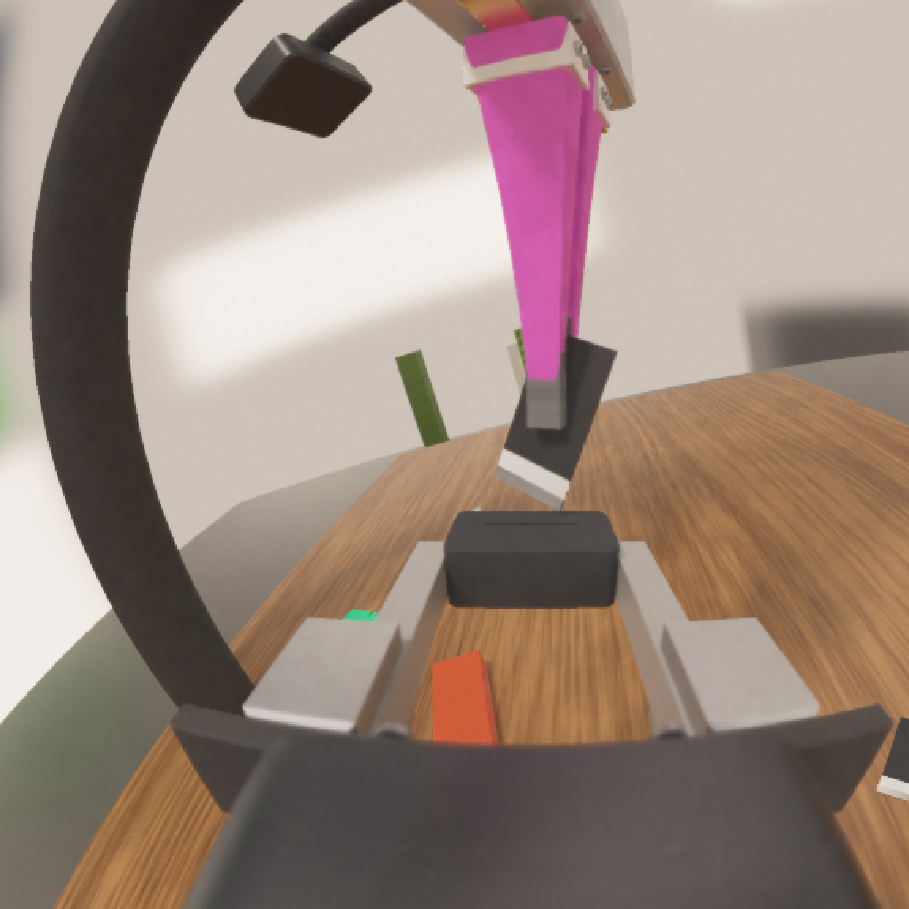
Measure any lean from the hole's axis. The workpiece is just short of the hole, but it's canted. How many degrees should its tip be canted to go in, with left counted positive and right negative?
-17.9°
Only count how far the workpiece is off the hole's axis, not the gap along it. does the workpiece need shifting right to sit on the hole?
yes
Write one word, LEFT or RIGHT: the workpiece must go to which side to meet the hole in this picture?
RIGHT
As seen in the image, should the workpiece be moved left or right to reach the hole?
Right
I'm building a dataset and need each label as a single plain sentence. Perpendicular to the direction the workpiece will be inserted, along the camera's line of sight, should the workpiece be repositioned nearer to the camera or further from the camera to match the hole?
It should be repositioned nearer to the camera.
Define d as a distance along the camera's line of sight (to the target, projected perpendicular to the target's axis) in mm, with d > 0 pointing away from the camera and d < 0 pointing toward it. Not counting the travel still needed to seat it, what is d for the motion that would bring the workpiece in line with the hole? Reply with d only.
-13.9
